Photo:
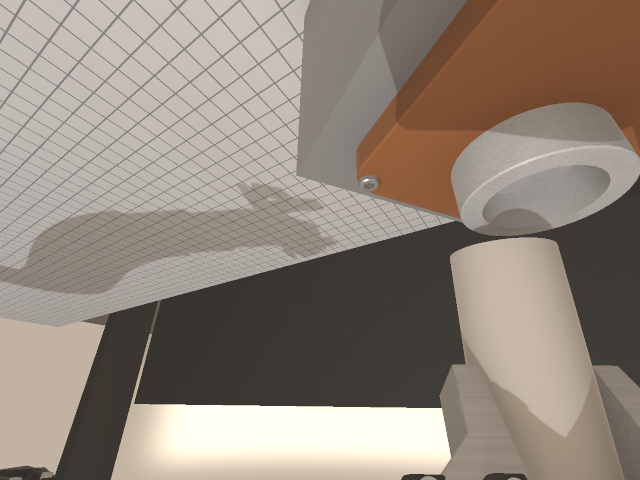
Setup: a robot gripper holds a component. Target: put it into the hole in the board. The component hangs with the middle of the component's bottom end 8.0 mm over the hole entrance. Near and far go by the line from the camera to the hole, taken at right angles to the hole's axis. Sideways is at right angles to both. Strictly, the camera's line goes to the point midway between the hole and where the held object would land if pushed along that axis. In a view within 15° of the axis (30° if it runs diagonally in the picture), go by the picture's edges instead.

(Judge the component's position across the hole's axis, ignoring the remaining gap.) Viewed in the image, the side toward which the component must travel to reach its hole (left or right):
Right
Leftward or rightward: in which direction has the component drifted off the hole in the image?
Leftward
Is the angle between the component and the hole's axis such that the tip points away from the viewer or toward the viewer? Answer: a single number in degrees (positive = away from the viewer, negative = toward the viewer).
-6.5
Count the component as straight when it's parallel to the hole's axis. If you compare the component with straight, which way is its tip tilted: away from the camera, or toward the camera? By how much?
Toward the camera, 6.5 degrees
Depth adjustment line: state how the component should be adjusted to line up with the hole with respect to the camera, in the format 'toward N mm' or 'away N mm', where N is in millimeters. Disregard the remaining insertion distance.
toward 9.2 mm
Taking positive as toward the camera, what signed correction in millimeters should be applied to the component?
+9.2 mm
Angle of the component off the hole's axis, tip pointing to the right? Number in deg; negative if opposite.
5.2
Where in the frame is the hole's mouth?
(541, 201)
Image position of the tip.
(499, 253)
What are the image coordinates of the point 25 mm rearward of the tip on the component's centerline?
(518, 342)
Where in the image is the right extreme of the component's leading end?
(557, 244)
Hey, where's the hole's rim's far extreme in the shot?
(545, 223)
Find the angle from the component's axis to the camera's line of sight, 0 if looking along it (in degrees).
75.1 degrees
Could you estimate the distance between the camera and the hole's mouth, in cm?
10.1 cm
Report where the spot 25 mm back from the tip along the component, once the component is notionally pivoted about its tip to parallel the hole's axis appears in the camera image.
(527, 341)
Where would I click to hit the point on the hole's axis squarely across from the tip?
(552, 227)
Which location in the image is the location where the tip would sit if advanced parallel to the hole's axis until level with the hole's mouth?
(492, 230)
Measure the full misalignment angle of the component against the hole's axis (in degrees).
8.3 degrees
